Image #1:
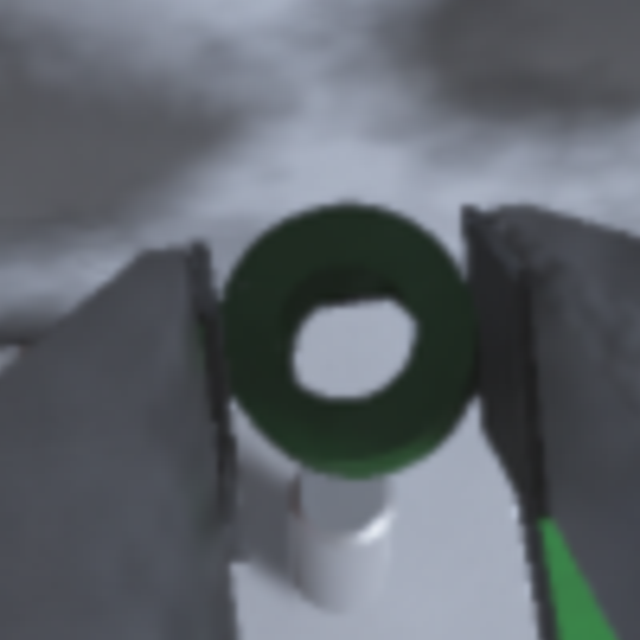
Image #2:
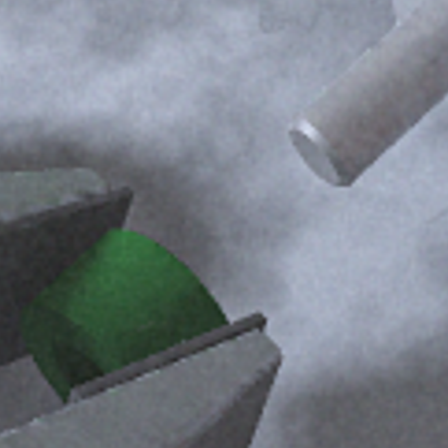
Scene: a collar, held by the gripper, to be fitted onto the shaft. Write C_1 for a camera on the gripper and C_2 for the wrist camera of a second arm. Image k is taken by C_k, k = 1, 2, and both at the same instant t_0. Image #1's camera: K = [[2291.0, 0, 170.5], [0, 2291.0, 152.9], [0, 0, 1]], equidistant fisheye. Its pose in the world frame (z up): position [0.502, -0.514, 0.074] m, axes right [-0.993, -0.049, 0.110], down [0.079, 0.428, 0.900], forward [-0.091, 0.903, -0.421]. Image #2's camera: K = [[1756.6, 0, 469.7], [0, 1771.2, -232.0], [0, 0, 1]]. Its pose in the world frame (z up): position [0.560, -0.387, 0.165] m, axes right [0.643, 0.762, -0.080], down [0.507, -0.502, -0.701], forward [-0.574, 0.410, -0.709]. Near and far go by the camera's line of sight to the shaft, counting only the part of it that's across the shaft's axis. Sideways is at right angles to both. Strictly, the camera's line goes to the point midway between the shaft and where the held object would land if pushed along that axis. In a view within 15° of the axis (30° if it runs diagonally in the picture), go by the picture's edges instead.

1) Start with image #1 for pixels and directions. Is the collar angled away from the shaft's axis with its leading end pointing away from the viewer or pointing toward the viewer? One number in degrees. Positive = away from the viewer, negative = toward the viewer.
10
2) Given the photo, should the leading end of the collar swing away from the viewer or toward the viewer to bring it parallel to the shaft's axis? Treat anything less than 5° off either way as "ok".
Toward
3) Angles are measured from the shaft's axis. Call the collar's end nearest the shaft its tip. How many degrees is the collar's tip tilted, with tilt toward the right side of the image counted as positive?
6°
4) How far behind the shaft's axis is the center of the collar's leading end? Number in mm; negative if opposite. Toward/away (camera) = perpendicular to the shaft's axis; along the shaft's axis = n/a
4.8
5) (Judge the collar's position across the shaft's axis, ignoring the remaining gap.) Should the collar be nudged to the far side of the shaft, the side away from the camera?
No
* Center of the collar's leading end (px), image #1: (358, 356)
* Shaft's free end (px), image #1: (343, 492)
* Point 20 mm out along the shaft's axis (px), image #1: (349, 409)
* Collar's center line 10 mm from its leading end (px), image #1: (344, 330)
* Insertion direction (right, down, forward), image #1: [0.05, 0.42, 0.91]
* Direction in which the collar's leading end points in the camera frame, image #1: [0.17, 0.25, 0.95]
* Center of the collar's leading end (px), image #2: (170, 302)
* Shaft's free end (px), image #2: (314, 157)
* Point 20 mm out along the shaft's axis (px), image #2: (145, 308)
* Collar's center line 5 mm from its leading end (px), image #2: (131, 342)
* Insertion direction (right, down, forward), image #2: [0.69, -0.55, 0.47]
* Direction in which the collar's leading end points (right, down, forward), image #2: [0.59, -0.49, 0.64]
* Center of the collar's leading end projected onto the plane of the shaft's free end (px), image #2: (311, 175)
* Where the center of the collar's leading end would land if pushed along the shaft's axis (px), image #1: (353, 432)
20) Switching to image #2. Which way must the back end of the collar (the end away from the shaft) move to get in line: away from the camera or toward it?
Away from the camera
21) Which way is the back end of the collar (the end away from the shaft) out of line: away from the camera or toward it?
Toward it
